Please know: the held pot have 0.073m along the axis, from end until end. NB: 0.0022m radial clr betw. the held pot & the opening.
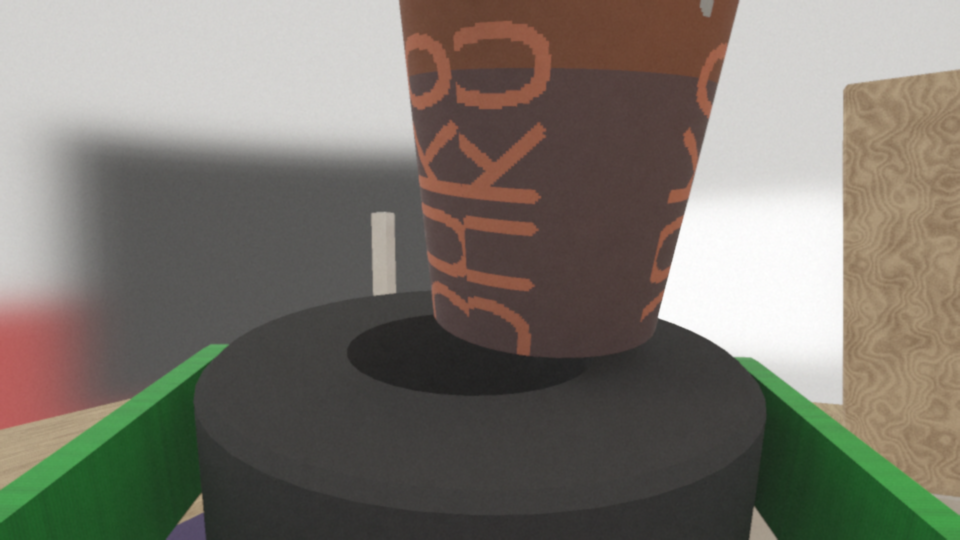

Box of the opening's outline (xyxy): [347, 313, 593, 395]
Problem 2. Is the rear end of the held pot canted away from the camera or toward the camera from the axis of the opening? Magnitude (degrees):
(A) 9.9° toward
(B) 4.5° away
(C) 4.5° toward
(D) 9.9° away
C
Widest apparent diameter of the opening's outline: 246 px
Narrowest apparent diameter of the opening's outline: 82 px
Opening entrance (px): (471, 345)
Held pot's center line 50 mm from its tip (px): (560, 26)
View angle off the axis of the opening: 71.2°
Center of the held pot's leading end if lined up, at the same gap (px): (471, 313)
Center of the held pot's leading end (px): (542, 312)
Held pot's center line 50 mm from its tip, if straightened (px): (555, 32)
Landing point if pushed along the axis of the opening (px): (540, 343)
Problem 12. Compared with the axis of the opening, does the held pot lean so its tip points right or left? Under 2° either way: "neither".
neither
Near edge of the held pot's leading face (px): (549, 357)
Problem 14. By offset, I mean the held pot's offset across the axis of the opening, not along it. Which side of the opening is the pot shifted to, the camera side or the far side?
The far side, 2.8 mm.
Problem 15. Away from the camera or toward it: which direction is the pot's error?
Away from the camera.
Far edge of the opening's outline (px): (478, 313)
